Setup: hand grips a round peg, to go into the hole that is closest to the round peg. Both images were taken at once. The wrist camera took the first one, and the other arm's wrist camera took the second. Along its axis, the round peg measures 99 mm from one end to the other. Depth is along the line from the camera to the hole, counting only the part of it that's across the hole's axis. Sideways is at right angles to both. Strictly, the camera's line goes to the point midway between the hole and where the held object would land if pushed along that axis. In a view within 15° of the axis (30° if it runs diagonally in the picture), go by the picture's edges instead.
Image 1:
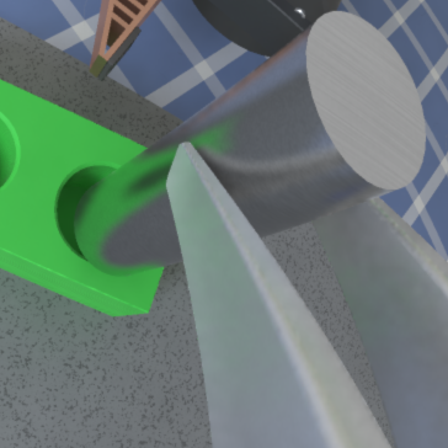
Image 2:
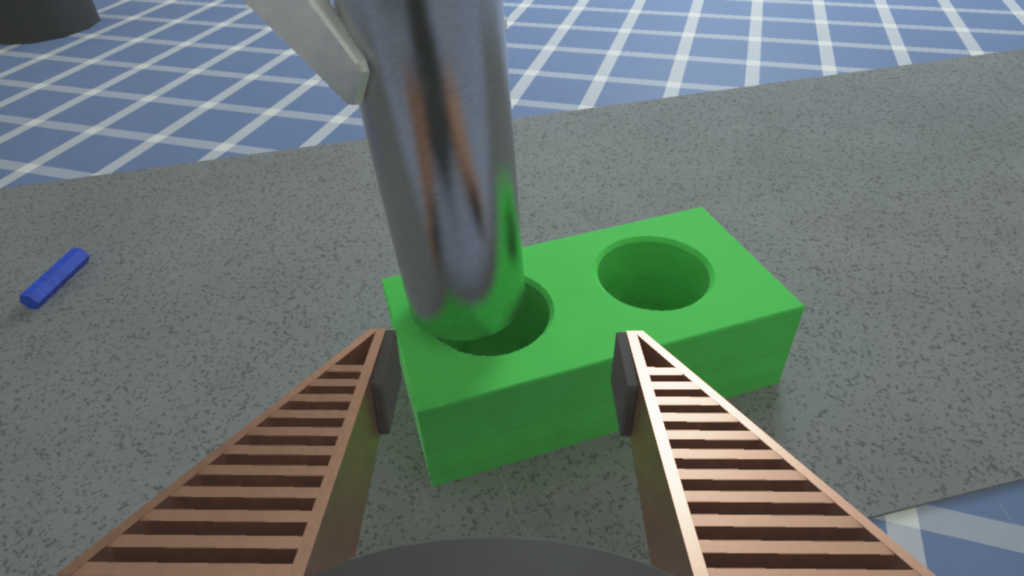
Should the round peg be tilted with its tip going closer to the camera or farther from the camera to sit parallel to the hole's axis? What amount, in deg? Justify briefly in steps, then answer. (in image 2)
If it were straight, the round peg would be seen about 49° from end-on
It's seen about 48° from end-on
Its tail end leans 49 - 48 = 1° closer to the camera, so its tip points farther from the camera
So: closer, 1°
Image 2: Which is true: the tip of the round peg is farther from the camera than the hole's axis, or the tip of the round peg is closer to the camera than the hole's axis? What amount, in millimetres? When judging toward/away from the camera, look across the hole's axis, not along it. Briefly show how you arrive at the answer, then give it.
Image 2: tip at x=467, y=297, hole at x=491, y=310
Image 1: tip at x=120, y=226, hole at x=104, y=212
Let g be the gap along the axis, d the offset away from image 2's camera, and s the offset to the right in image 2
s ≈ -5.8 mm
In image 2 it looks 3.8 mm out along the axis: 0.74 g + 0.67 d + 0.02 s = 3.8
In image 1 it looks 1.9 mm out along the axis: 0.42 g - 0.81 d - 0.4 s = 1.9
Solving: g = 3.3 mm, d = 2.2 mm
So: farther, 2.2 mm
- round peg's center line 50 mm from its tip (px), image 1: x=212, y=182
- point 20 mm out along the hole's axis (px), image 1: x=130, y=196
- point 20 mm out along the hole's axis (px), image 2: x=486, y=248
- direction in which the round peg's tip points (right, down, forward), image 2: [0.07, 0.74, 0.67]
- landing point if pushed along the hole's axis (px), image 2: x=468, y=307
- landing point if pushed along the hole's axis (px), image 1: x=116, y=228
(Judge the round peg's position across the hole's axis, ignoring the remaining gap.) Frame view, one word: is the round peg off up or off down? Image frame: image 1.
down
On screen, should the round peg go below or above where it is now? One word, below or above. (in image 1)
above
